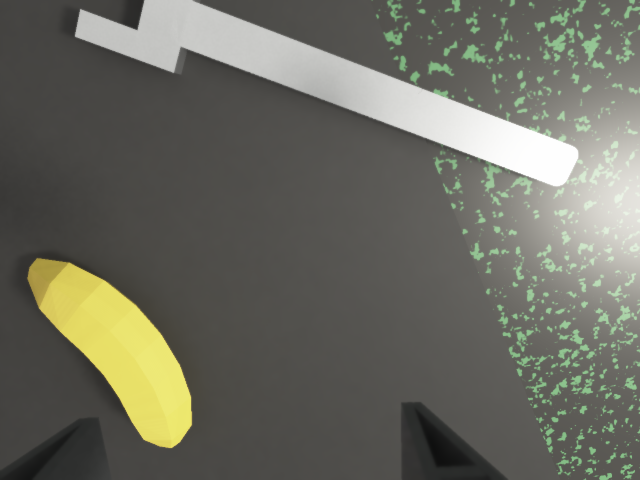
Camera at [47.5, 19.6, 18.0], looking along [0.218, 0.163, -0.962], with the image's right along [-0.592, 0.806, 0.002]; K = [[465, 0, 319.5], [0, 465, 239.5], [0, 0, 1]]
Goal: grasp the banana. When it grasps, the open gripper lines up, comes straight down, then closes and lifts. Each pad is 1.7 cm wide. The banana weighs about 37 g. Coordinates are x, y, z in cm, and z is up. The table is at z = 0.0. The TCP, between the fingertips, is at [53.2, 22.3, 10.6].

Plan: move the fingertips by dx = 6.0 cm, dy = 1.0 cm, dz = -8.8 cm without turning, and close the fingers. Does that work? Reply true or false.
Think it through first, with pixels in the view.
Open fingertips: [152, 410] and [290, 404]
Their height above the table: 1.8 cm
Way in: a finger hits the banana at [134, 402].
Answer: false

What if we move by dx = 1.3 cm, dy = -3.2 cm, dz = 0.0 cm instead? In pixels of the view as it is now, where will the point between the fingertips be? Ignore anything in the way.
[69, 411]

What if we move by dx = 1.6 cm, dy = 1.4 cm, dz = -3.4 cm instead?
[281, 425]
